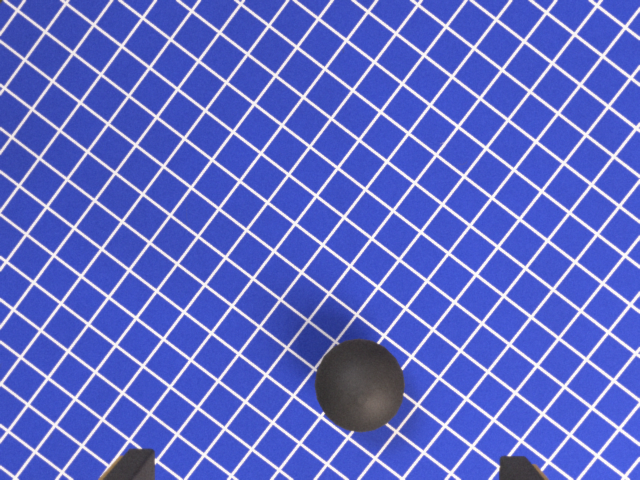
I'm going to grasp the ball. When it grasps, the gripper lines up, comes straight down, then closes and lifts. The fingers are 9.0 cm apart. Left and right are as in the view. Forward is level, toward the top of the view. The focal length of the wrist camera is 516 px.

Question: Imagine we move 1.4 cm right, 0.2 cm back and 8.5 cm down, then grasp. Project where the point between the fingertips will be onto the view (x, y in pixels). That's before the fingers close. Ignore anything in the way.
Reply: [359, 381]

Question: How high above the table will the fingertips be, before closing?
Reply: 1.2 cm

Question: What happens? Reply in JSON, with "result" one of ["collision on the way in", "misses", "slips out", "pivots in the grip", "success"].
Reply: {"result": "success"}
